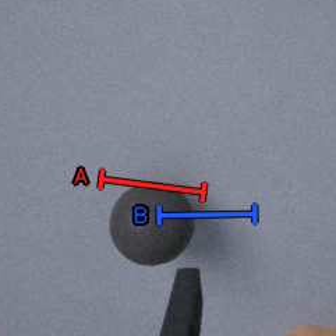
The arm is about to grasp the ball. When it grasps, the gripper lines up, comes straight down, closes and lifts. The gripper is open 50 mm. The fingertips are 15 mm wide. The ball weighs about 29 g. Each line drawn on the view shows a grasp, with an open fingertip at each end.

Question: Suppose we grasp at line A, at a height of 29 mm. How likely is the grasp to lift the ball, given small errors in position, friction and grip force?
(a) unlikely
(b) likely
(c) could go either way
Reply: a
